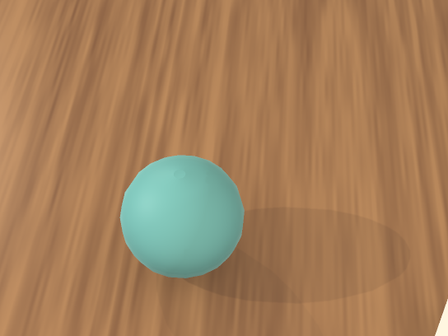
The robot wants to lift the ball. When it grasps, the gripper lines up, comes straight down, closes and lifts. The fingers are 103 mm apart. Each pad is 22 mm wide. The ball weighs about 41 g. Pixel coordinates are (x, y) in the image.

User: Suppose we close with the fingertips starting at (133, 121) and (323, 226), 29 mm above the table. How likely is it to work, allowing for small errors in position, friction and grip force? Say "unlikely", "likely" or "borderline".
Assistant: unlikely
